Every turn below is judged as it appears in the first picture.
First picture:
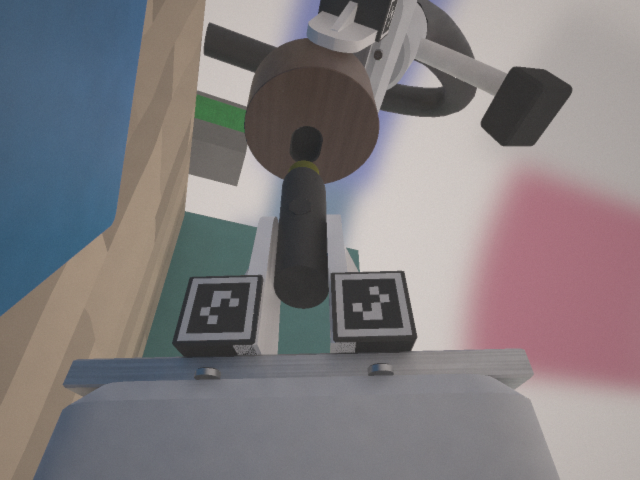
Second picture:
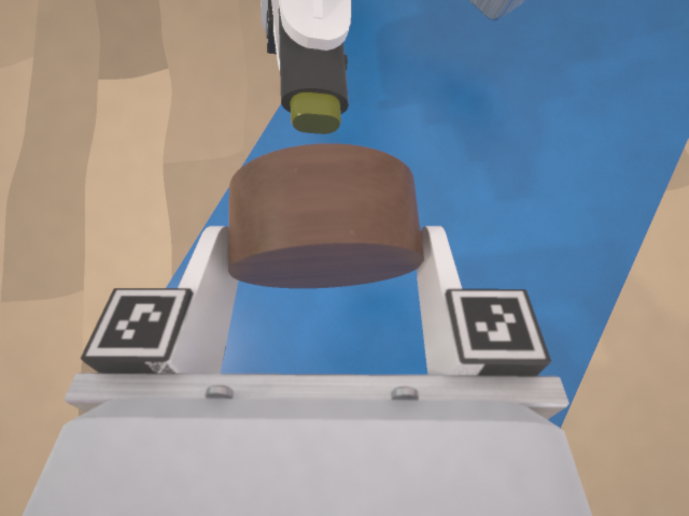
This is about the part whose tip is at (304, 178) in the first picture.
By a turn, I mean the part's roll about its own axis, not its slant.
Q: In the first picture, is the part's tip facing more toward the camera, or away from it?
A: Away
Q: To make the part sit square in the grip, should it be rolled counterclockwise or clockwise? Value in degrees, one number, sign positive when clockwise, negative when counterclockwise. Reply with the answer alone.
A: 0
